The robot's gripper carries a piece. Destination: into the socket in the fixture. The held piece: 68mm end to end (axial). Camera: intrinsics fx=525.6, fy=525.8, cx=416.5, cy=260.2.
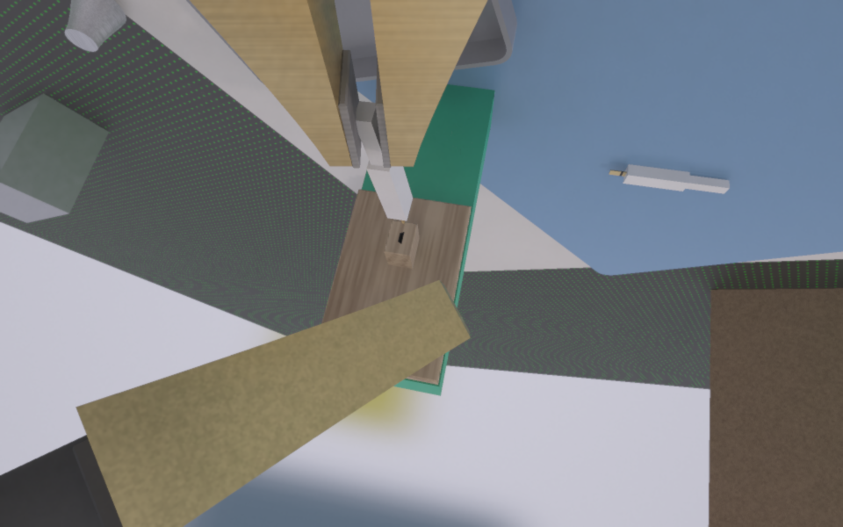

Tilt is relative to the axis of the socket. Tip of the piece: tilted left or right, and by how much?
Right by 4°
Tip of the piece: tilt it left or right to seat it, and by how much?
Left by 4°
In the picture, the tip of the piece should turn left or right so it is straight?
left
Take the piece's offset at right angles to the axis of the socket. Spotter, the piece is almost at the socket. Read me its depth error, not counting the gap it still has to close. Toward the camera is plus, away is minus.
+1.4 mm
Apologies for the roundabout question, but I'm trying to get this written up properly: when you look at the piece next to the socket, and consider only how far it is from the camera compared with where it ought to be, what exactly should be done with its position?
Move it farther from the camera
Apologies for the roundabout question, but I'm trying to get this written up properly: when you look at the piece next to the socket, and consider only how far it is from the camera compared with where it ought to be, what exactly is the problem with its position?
It's too close to the camera
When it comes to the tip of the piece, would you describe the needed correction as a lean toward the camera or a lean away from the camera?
Away
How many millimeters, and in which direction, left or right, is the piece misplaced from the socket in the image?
2.9 mm, right
